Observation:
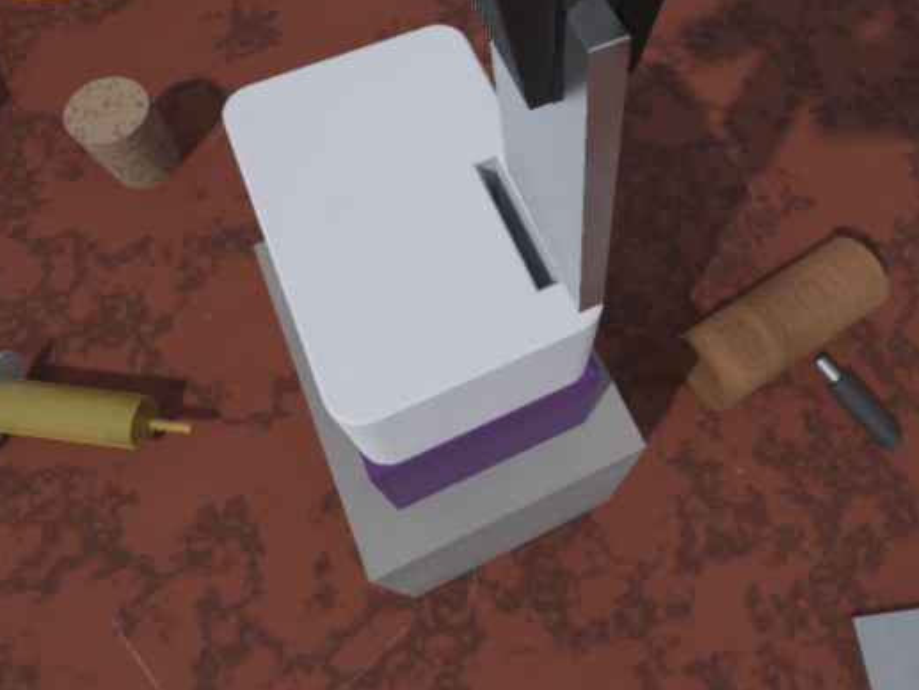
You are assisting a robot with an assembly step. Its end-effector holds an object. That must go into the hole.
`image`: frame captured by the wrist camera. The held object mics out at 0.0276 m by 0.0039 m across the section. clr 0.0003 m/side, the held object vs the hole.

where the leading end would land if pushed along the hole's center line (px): (548, 277)
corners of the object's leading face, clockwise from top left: (506, 169), (528, 161), (602, 304), (578, 314)
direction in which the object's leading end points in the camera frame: [0.02, 0.46, 0.89]

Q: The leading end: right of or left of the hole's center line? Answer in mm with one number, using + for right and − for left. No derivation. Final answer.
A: 6.1

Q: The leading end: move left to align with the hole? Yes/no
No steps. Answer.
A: yes
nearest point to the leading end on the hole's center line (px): (516, 170)
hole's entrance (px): (516, 219)

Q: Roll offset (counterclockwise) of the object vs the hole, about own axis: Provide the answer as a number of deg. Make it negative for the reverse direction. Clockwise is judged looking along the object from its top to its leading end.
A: -1.3
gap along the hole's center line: 16.8 mm
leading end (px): (552, 234)
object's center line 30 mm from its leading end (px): (548, 120)

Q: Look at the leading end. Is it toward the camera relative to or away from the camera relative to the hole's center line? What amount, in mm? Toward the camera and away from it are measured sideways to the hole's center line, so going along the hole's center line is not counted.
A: toward, 11.1 mm
